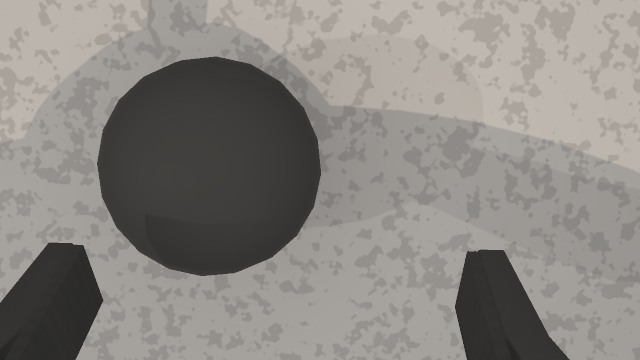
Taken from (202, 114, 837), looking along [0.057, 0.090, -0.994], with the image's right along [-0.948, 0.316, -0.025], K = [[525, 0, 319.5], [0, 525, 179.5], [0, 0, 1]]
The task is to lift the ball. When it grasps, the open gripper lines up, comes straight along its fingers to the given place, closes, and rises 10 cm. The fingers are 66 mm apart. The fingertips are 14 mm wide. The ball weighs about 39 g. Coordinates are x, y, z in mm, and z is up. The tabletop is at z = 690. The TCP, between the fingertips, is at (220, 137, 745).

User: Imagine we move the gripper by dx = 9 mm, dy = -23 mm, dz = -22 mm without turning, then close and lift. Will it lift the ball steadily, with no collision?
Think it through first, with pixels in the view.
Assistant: Open fingertips: (67, 159) and (366, 163)
Their height above the table: 33 mm
Way in: clear.
The fingers overlap it by 19 mm from their tips.
Width at the pads: 47 mm
Once gripped, the pads press on it about 15° from head-on.
Weight: about 39 g
Center of mass: (213, 166)
The pads can hold that.
Answer: Yes.
